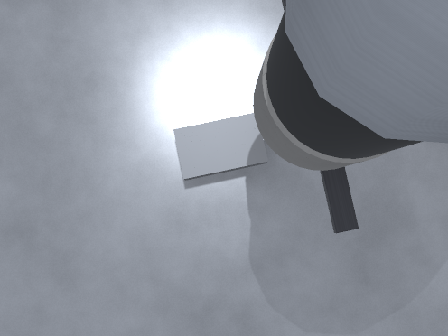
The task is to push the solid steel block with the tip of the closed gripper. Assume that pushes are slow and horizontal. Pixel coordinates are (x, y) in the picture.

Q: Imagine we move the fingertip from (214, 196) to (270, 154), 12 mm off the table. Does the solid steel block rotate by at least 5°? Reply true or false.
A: true
